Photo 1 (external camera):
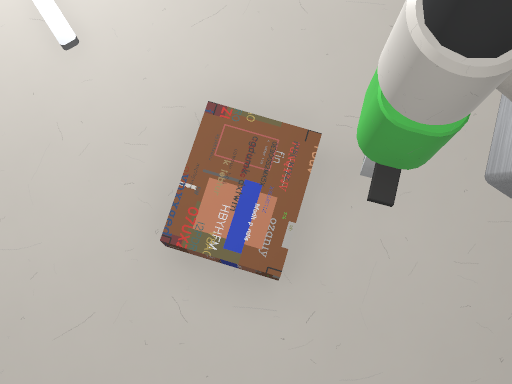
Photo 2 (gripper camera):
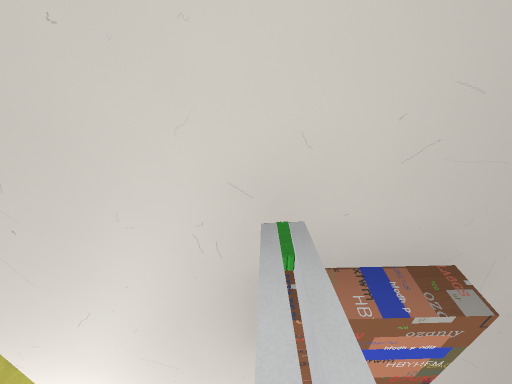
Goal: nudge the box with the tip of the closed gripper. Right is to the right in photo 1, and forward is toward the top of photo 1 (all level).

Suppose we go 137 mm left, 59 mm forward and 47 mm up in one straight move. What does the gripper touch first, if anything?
The box
